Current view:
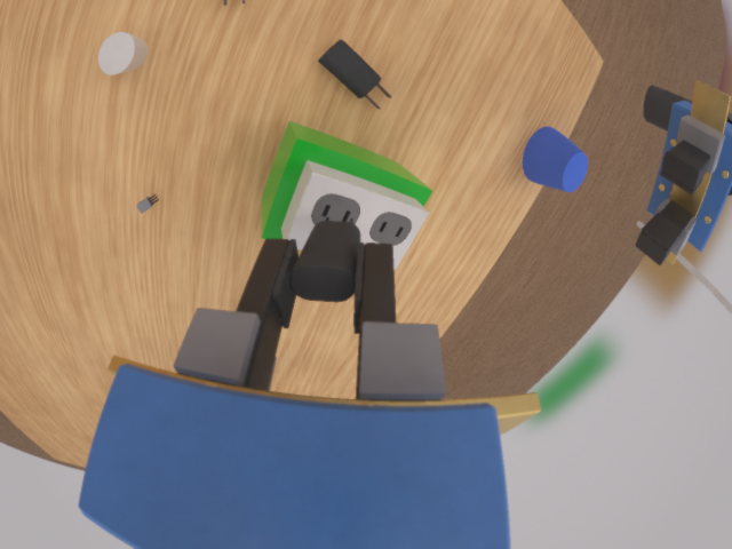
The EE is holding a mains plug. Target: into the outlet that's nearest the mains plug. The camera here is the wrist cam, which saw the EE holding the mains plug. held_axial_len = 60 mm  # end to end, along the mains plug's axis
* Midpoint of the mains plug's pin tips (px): (340, 222)
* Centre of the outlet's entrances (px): (336, 213)
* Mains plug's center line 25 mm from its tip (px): (334, 242)
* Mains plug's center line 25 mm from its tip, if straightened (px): (352, 248)
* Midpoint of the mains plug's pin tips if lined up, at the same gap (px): (340, 222)
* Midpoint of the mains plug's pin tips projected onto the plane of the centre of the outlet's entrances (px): (335, 213)

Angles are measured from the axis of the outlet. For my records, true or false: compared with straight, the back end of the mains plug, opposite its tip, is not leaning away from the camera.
True

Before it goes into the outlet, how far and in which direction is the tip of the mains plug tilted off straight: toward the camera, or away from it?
16° away from the camera

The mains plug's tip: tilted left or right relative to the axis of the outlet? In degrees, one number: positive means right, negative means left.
15

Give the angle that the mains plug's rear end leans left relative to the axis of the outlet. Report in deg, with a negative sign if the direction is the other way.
15

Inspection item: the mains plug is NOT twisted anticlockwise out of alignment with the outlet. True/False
False

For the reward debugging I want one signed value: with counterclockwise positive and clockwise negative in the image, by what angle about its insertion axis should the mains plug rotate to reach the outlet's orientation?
-23°
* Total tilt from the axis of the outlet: 22 deg
